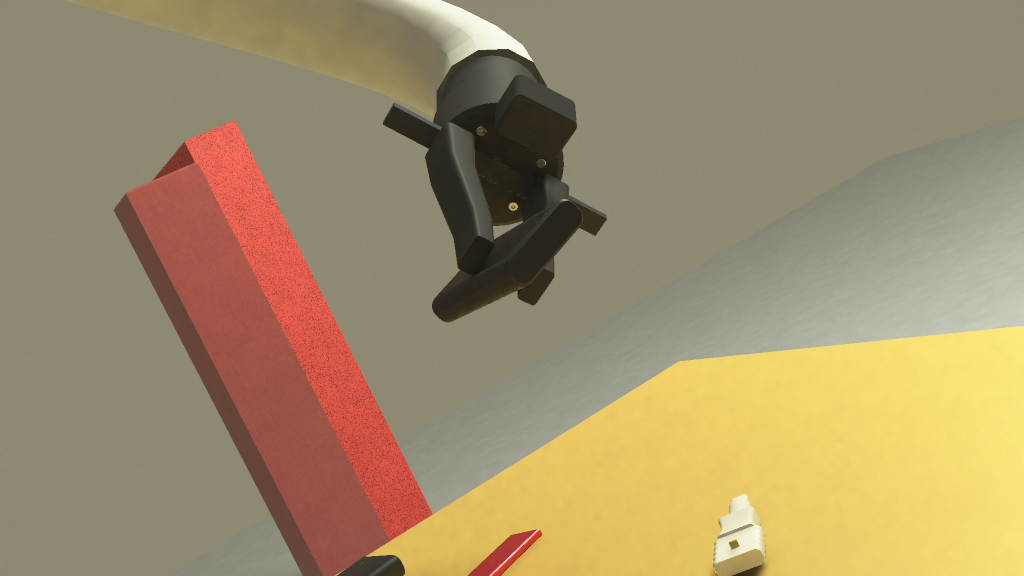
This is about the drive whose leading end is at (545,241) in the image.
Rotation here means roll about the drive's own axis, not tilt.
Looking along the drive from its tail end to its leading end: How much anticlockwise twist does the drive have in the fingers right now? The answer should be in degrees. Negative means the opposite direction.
20
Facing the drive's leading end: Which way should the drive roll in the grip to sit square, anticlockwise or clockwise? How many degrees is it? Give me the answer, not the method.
anticlockwise, 20°
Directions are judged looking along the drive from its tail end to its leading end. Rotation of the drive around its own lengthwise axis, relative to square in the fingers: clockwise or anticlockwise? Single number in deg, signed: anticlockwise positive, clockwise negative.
20
